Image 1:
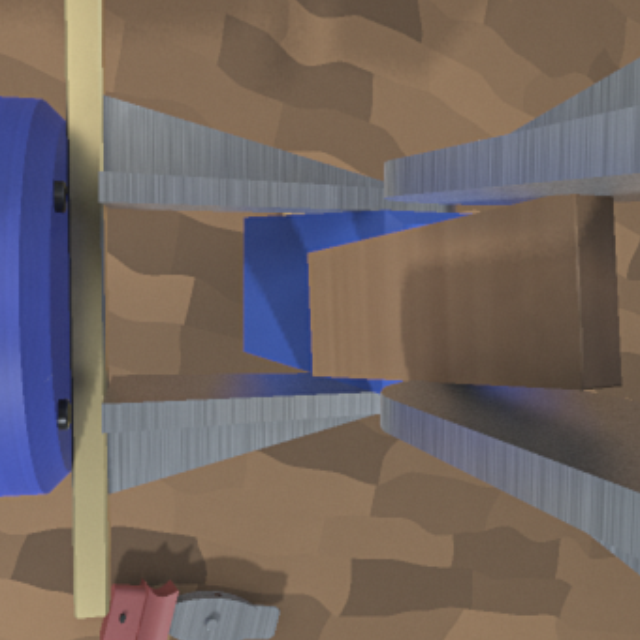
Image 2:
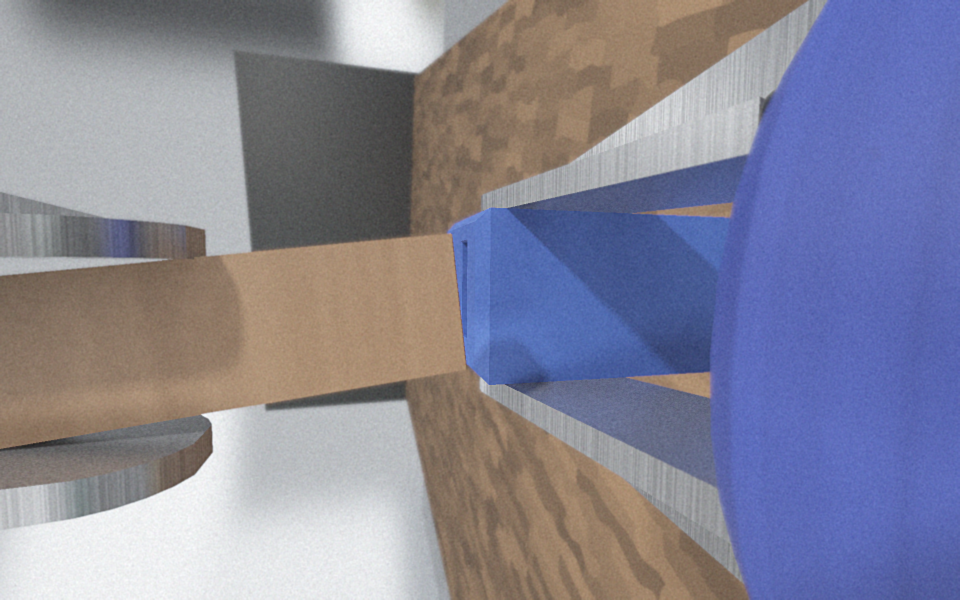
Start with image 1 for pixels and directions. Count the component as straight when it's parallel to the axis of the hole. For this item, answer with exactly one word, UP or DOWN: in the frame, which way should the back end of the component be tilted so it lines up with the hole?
DOWN
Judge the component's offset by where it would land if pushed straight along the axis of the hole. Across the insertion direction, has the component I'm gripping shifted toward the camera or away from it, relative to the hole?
It has shifted toward the camera.
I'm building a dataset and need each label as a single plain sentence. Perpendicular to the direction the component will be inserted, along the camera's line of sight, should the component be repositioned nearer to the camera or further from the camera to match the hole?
It should be repositioned further from the camera.
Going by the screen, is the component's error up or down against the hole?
The error is down on the screen.
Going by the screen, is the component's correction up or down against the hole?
The correction is up on the screen.
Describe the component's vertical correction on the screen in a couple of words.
Move it up
